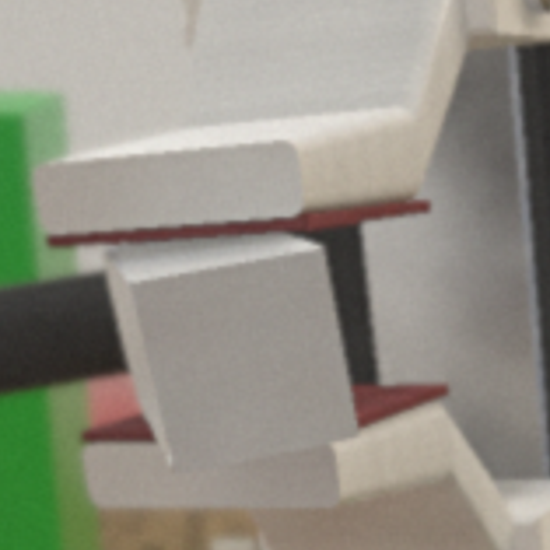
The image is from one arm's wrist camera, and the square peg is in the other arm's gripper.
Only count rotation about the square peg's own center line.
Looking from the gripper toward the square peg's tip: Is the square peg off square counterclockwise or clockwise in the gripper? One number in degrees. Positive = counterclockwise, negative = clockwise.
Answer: -4
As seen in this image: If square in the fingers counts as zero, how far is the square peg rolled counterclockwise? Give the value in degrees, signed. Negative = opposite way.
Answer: 4
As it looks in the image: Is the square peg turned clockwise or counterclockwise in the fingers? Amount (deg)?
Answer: 4° counterclockwise
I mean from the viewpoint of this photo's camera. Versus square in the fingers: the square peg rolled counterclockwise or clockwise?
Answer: counterclockwise
